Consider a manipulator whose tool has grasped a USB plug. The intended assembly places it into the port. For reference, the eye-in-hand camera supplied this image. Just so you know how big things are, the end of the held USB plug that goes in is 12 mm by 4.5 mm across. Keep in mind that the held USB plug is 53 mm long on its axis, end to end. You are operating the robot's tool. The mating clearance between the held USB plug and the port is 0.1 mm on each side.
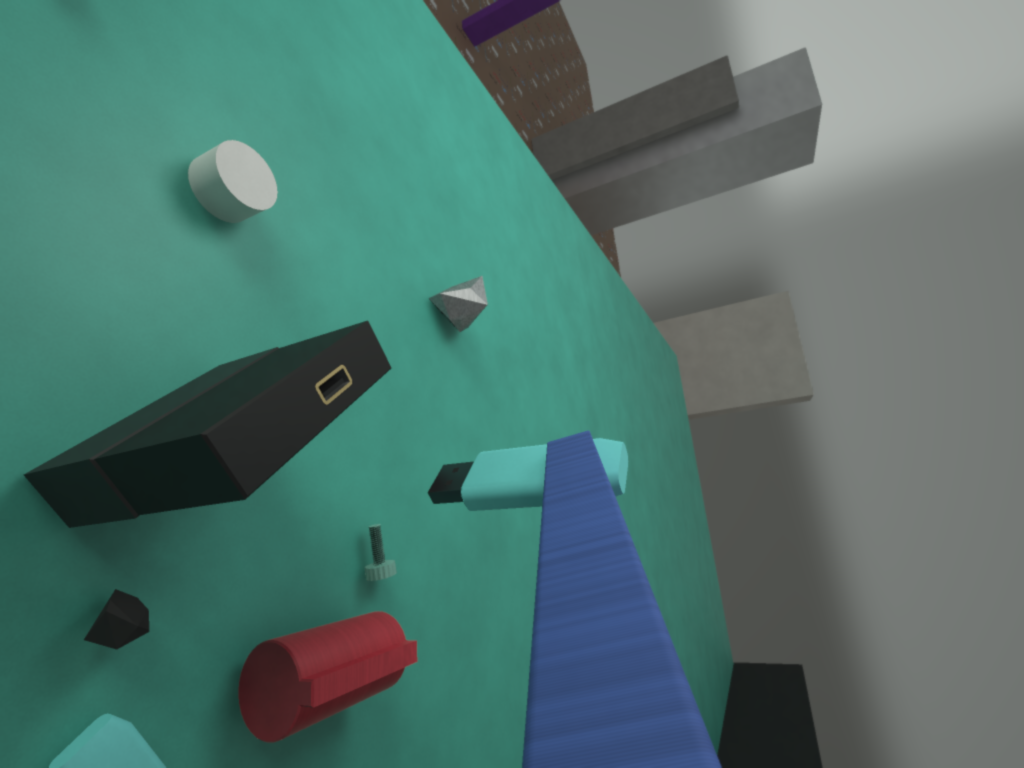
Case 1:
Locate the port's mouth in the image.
[334, 384]
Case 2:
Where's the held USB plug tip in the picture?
[438, 483]
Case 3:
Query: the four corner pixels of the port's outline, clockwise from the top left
[317, 386], [342, 367], [350, 381], [325, 401]
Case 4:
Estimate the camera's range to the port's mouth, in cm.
15.5 cm
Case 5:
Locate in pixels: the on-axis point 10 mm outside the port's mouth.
[361, 377]
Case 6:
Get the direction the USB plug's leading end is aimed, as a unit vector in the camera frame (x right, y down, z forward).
[-0.91, 0.15, 0.39]
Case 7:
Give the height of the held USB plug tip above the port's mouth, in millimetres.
21.6
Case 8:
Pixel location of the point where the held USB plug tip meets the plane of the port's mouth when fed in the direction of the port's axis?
[378, 491]
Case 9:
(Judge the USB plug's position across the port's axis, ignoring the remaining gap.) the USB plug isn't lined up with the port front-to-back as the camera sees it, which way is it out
back, away from the camera
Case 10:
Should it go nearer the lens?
Yes
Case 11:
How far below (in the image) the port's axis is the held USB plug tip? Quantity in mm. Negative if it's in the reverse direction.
33.6
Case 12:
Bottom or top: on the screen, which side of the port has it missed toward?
bottom
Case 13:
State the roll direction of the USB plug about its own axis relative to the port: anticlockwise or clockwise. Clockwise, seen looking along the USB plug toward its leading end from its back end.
Anticlockwise
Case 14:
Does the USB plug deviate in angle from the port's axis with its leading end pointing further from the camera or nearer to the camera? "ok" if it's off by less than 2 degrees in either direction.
ok
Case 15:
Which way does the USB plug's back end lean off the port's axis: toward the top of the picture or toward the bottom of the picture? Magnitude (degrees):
2 degrees down
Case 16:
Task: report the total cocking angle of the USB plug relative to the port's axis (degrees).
2
